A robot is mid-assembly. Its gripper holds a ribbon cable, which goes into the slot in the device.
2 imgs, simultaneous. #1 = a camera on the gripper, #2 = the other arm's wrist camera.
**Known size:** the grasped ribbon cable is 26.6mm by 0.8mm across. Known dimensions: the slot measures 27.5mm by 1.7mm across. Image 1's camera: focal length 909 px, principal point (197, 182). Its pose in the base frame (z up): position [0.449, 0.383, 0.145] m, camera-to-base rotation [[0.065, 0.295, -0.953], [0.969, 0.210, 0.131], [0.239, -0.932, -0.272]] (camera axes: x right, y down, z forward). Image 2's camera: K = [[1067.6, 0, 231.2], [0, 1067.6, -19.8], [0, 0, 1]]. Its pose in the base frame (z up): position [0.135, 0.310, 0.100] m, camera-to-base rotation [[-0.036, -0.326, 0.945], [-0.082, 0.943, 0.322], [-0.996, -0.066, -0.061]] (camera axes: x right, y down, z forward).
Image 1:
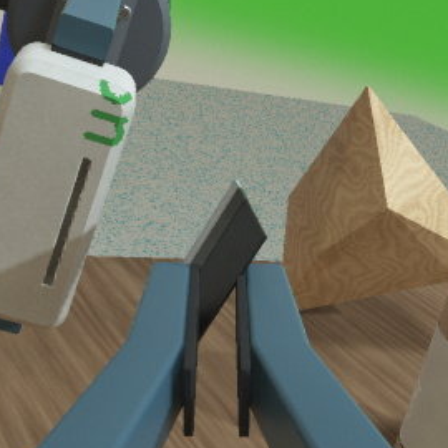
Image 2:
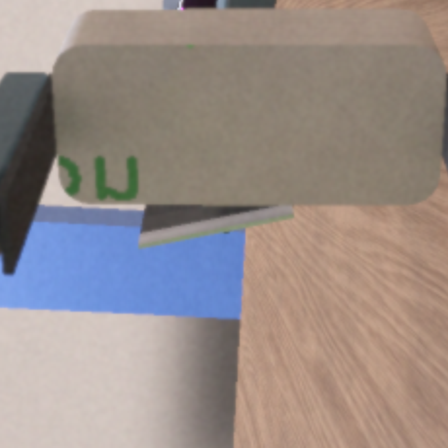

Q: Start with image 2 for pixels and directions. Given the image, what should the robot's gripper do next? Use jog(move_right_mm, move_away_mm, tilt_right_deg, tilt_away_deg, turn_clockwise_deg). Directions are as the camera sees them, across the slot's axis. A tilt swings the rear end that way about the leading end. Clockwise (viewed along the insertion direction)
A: jog(7.0, -24.2, 1, -5, -12)
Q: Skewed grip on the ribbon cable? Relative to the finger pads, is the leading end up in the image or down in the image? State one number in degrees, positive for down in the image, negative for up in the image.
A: -10
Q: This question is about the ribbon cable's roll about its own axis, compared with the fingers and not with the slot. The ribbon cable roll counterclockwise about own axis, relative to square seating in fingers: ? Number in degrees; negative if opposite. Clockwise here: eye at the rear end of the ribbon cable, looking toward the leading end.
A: -31
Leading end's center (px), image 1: (199, 238)
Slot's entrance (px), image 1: (66, 223)
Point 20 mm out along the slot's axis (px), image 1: (57, 268)
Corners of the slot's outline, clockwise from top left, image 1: (82, 158), (91, 160), (51, 286), (42, 284)
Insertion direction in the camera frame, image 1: [-0.05, -0.34, 0.94]
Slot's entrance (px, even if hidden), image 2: (261, 118)
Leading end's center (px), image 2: (215, 231)
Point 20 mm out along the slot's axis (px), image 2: (260, 66)
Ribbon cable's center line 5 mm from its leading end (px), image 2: (216, 218)
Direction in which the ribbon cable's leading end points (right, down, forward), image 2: [0.00, 0.24, -0.97]
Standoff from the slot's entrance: 0.64 cm
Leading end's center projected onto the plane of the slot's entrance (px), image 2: (214, 253)
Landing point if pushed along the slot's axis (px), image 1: (197, 225)
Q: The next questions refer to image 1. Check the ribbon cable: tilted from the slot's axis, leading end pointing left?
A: Yes
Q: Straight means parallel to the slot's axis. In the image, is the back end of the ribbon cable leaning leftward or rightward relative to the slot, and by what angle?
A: Rightward, 5°
